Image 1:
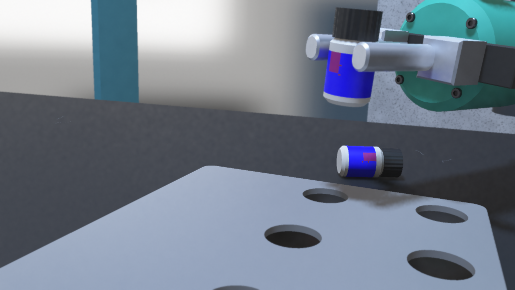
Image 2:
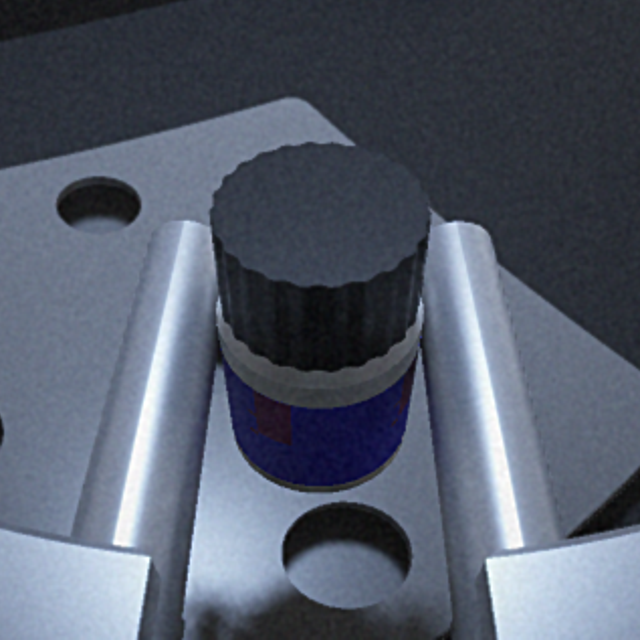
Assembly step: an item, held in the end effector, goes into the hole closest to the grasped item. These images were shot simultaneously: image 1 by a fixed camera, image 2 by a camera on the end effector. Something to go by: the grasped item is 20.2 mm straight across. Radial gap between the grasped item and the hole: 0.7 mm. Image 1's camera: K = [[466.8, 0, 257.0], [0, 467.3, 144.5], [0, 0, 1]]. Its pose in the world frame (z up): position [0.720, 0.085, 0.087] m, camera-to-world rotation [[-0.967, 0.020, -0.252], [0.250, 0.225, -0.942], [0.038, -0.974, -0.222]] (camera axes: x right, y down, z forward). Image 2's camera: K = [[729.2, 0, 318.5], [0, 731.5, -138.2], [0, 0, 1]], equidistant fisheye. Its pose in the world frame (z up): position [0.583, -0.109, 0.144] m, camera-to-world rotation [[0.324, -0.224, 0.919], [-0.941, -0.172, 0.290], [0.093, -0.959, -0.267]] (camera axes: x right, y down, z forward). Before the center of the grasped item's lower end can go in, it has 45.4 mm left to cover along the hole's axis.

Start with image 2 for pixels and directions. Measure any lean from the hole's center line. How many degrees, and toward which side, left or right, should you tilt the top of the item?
5 degrees, right
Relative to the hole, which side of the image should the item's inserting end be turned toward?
Left
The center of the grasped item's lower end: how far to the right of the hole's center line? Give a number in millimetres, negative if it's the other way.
-9
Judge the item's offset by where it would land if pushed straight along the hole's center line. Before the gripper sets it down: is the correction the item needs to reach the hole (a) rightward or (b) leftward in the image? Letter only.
a
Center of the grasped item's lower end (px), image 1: (345, 102)
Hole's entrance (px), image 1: (325, 195)
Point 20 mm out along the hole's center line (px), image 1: (328, 154)
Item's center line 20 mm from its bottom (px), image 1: (352, 56)
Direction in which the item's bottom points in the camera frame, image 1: [-0.08, 0.95, 0.30]
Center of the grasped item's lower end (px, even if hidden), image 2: (319, 430)
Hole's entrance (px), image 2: (347, 553)
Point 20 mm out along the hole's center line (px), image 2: (364, 510)
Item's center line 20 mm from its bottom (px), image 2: (319, 338)
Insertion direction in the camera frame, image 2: [-0.09, 0.96, 0.27]
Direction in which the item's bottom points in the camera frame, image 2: [0.00, 0.96, 0.26]
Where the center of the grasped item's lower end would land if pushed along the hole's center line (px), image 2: (292, 551)
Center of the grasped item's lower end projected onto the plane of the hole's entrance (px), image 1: (337, 201)
